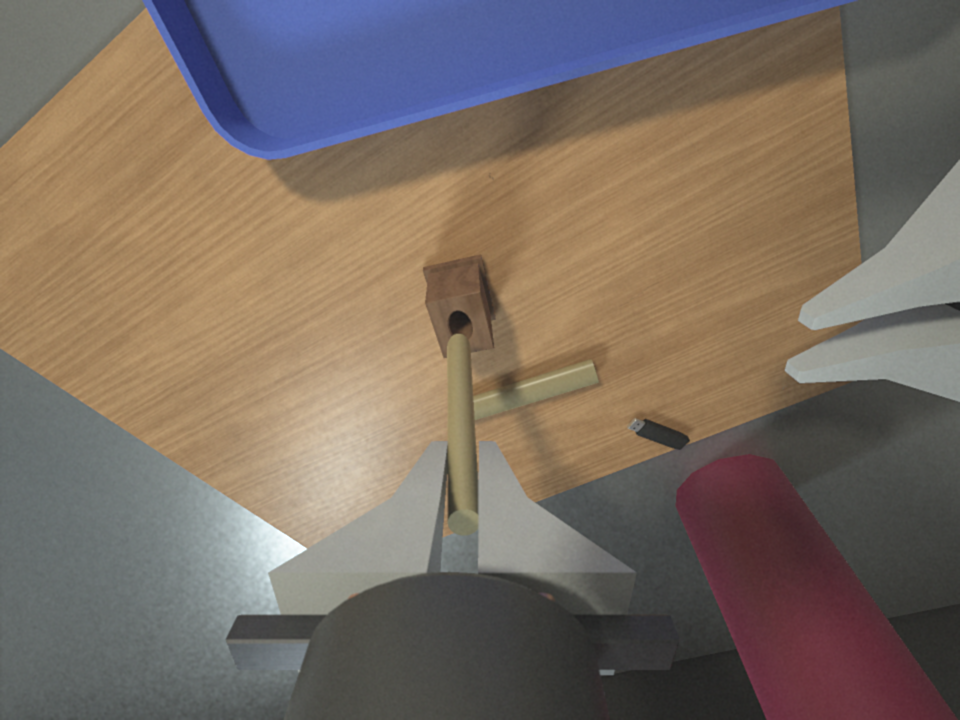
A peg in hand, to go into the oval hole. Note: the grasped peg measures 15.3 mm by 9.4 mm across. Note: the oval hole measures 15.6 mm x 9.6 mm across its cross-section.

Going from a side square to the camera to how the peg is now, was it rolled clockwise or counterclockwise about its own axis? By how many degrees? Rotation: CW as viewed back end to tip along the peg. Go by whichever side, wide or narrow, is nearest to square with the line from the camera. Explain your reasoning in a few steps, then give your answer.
Across its tip, its midline runs from x=447, y=348 to x=470, y=348
Square to the camera, that would run from x=447, y=348 to x=470, y=348
So it's rolled about 0°
So: 0°
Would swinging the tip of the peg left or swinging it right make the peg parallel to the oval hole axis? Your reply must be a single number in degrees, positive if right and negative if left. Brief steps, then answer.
Tip at x=458, y=348
50 mm back along its center line: x=462, y=452
If it were straight, that would be at x=459, y=440
The difference has a component of 3.0 px right
At about 3.15 px/mm, that's 3.0 / 3.15 = 1.0 mm
Its back end leans asin(1.0 / 50) = 1° that way, so its tip points left
So: 1
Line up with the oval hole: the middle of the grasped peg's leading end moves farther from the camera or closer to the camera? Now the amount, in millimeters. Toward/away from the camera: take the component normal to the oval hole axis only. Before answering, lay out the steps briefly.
Tip at x=458, y=348, oval hole at x=460, y=326
Gap along the axis ≈ 11.9 mm
Pushed straight in, it lands at x=458, y=332
Its miss has a component of 5.1 px farther from the camera
Scale that way ≈ 2.0 px/mm
Offset = 5.1 / 2.0 = 2.6 mm
So: 2.6 mm closer
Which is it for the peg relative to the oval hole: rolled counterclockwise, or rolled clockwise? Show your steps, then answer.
Across its tip, its midline runs from x=447, y=348 to x=470, y=348
Matched to the oval hole, that would run from x=447, y=350 to x=470, y=346
So it's rolled about 13° clockwise
So: Clockwise
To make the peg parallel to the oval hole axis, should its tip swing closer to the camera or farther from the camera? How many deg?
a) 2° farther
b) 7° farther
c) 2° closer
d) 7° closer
b
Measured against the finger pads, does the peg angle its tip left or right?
Left
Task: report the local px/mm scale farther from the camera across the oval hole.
2.0
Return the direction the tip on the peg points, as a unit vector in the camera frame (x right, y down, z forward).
[-0.05, -0.69, 0.73]
